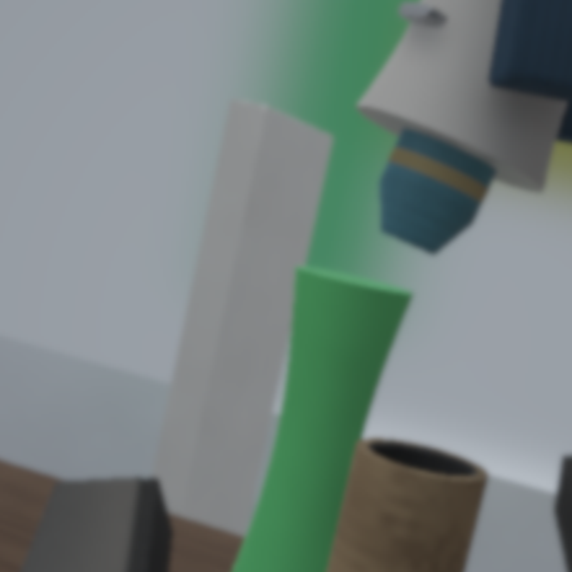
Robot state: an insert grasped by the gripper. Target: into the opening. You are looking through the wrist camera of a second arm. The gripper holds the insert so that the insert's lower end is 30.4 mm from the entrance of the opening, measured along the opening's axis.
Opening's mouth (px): (422, 458)
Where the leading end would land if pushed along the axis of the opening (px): (360, 446)
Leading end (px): (407, 243)

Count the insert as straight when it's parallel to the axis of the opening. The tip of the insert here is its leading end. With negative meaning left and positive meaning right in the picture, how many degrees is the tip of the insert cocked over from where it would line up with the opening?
-11°

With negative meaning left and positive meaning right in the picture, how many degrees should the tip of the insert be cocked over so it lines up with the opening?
11°
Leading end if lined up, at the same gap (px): (470, 258)
